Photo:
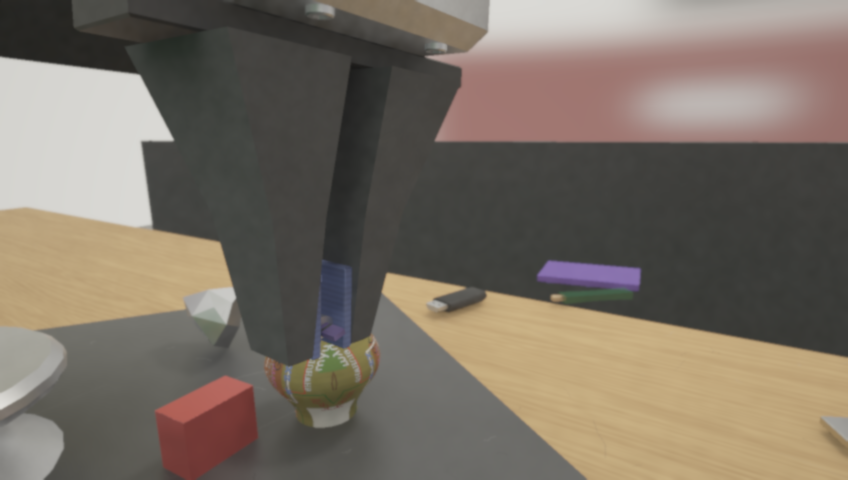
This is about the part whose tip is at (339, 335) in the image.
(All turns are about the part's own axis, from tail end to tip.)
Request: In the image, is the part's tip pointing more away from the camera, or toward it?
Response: Toward
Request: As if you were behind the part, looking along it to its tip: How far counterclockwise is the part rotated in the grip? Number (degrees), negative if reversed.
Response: -17
